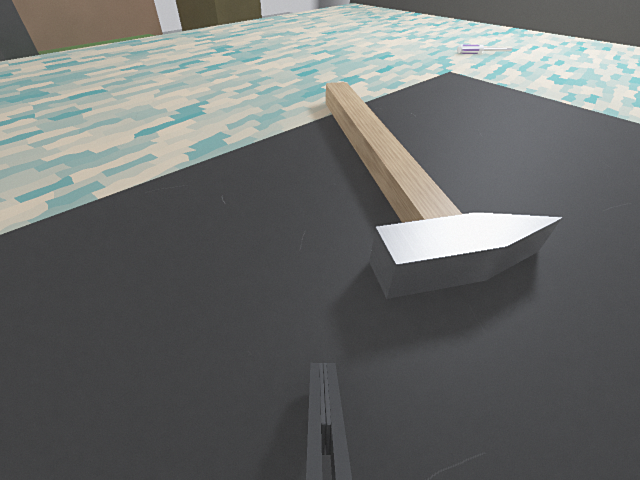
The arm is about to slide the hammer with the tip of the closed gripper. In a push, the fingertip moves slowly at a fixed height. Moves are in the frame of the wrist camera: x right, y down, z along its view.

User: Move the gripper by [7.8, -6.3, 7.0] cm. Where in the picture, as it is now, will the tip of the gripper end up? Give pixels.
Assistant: [442, 231]

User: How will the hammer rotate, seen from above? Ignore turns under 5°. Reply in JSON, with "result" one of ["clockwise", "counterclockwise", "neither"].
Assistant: {"result": "neither"}
